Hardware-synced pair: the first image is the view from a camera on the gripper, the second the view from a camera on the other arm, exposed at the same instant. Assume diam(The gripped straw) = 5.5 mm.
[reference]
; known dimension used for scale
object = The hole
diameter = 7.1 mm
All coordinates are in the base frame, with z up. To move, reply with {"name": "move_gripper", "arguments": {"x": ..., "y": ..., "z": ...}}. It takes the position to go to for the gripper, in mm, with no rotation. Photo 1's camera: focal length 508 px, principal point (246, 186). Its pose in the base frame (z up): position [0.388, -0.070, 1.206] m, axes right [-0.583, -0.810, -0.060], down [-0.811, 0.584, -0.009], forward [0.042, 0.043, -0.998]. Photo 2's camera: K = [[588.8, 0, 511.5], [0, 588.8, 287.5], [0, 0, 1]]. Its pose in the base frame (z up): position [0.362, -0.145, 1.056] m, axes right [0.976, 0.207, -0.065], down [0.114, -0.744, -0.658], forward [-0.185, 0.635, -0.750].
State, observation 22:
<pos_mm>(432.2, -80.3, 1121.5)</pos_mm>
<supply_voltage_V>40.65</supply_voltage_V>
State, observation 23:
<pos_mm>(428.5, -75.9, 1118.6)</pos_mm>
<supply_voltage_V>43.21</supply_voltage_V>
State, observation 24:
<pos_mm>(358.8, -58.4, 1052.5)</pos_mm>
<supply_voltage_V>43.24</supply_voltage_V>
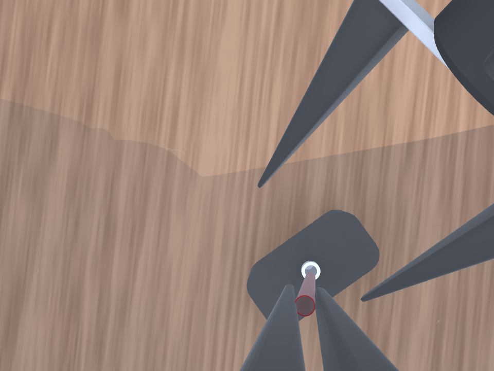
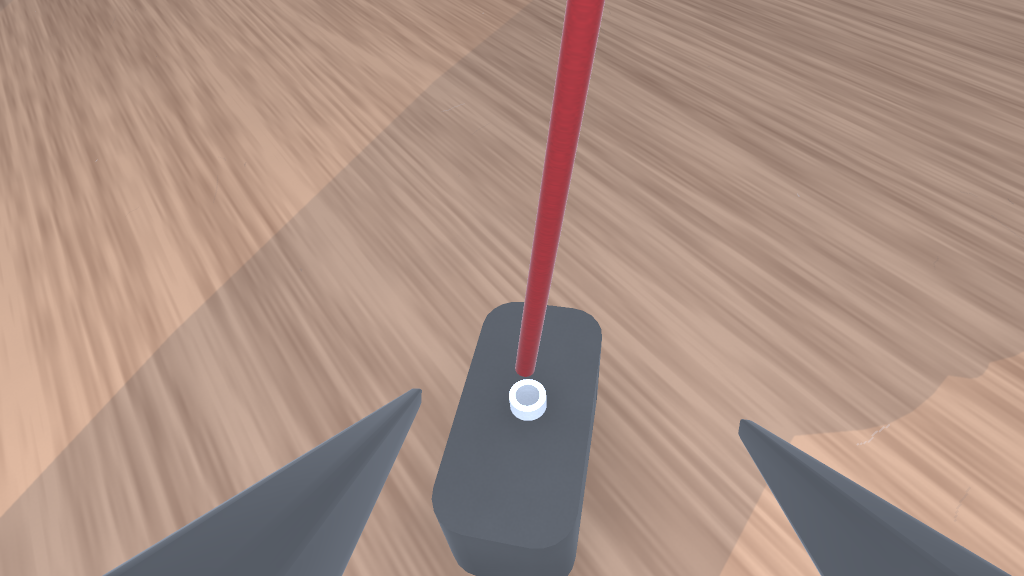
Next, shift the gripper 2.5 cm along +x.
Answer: {"name": "move_gripper", "arguments": {"x": 383.8, "y": -58.4, "z": 1052.5}}
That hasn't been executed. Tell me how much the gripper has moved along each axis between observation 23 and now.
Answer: (-69.7, 17.5, -66.1)
